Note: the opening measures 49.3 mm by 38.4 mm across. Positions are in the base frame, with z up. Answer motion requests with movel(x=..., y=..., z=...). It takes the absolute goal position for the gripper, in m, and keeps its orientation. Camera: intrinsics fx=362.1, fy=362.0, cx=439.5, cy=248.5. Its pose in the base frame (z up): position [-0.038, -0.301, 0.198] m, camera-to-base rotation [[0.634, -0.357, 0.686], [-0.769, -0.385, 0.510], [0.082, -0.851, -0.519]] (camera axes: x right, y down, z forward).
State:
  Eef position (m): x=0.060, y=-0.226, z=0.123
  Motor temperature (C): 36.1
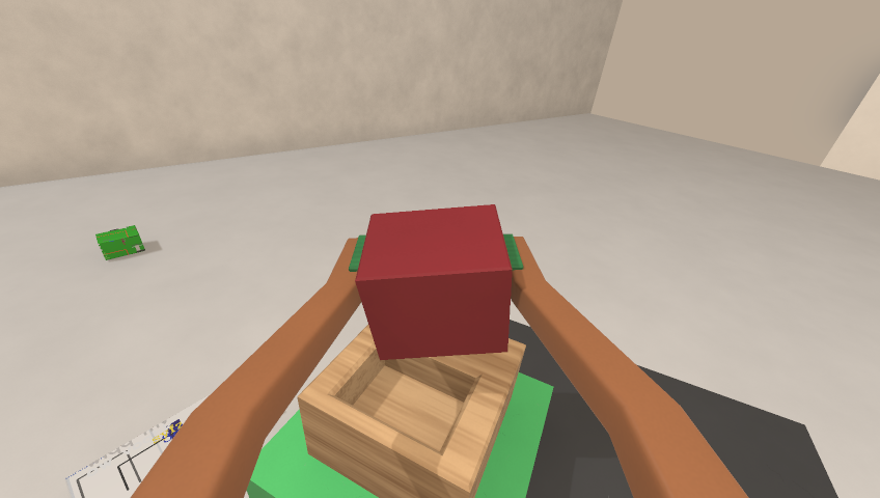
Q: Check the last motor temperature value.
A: 36.1 C
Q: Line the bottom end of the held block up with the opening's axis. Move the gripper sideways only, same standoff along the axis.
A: movel(x=0.044, y=-0.223, z=0.123)
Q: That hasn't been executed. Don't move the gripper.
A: movel(x=0.060, y=-0.226, z=0.123)
